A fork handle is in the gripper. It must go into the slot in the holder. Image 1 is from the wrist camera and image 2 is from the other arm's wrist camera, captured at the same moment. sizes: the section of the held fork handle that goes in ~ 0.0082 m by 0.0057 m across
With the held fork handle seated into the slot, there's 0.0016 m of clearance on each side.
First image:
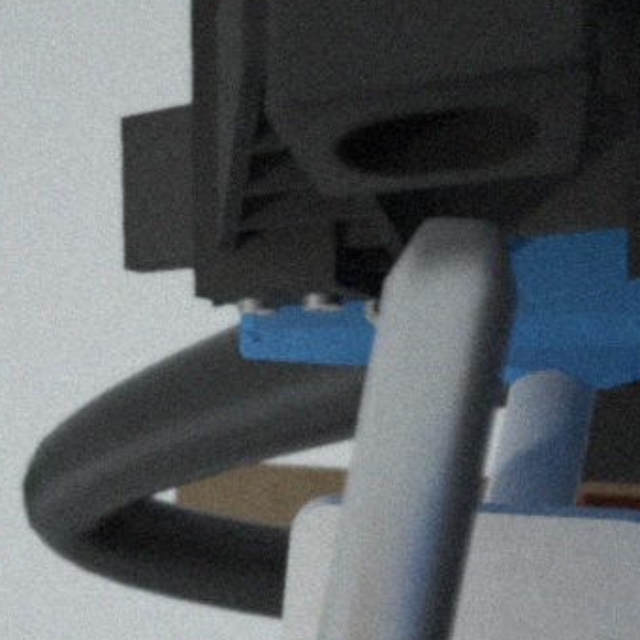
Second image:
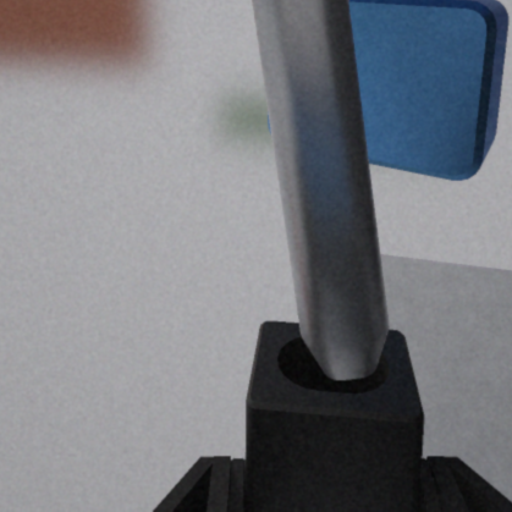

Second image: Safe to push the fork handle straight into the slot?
Not yet. Swing the fork handle's back end 9° right, pivoting on its leading end. Roll it 5° clockwise, as seen from its back end. Move the fork handle 2 mm left and 5 mm farther from the camera. Then slide it straight in.
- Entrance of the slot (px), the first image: [432, 145]
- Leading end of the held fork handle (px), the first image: [462, 227]
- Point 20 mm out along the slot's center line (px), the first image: [422, 488]
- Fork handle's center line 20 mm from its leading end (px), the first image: [402, 538]
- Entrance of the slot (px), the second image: [332, 362]
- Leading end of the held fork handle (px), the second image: [349, 366]
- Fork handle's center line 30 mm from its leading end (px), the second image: [306, 48]
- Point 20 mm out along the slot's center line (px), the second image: [339, 175]
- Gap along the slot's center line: 3 mm
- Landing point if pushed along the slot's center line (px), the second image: [348, 399]
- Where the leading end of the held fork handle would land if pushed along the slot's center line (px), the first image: [464, 175]
